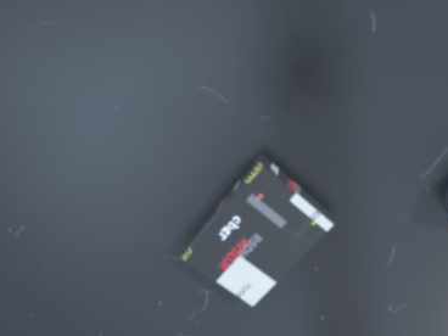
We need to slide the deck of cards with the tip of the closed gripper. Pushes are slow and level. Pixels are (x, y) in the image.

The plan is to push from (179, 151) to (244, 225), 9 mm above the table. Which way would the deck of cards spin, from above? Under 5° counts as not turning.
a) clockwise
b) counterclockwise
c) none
c
